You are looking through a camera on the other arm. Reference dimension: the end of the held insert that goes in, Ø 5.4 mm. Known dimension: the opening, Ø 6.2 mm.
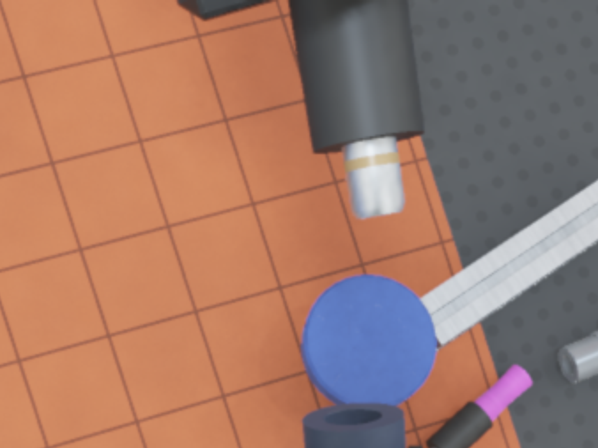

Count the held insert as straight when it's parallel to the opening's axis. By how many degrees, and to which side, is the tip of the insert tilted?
5° to the right
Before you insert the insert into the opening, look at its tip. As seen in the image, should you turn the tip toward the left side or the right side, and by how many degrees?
The left side, 5 degrees
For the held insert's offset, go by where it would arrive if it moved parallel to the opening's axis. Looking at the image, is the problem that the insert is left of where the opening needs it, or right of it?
It's right of it.
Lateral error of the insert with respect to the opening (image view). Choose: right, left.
Right
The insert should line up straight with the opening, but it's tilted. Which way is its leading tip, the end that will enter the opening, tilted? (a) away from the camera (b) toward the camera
b
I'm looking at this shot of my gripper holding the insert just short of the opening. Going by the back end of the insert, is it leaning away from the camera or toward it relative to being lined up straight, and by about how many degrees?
Away from the camera, 6°
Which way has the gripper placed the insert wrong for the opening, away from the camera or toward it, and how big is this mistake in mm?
Away from the camera, 2 mm.
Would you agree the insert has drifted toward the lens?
No
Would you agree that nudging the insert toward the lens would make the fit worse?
No
